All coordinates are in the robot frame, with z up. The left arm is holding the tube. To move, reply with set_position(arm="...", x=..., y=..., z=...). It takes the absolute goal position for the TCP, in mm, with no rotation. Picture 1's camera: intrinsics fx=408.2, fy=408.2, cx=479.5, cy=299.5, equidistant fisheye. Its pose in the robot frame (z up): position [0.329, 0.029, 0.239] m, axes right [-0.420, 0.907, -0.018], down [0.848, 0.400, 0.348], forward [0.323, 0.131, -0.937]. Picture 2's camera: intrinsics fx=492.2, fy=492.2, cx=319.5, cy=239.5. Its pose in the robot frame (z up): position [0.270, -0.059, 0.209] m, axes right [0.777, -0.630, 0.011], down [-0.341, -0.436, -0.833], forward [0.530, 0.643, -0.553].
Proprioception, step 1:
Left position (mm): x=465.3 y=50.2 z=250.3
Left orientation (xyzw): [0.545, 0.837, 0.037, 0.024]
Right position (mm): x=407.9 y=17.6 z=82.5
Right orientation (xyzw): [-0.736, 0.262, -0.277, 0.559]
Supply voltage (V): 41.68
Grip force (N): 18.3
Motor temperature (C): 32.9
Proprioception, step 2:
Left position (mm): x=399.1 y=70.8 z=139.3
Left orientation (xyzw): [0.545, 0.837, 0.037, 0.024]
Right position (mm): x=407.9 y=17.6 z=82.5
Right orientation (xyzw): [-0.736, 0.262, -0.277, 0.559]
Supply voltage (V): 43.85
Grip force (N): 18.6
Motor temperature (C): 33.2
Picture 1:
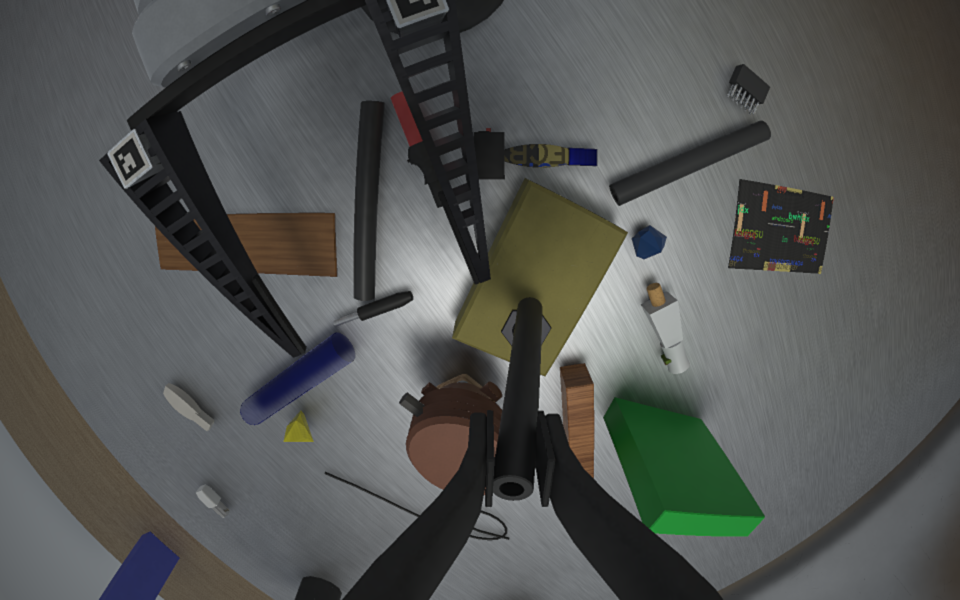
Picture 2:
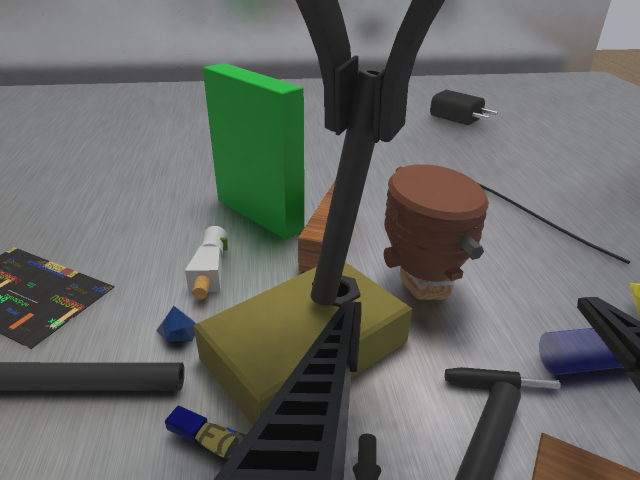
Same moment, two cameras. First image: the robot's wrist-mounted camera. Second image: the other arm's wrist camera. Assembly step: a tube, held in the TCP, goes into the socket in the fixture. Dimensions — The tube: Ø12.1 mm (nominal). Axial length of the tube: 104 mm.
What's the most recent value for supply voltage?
43.85 V
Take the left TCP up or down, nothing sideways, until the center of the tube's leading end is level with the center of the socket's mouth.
set_position(arm="left", x=399.1, y=70.8, z=135.9)
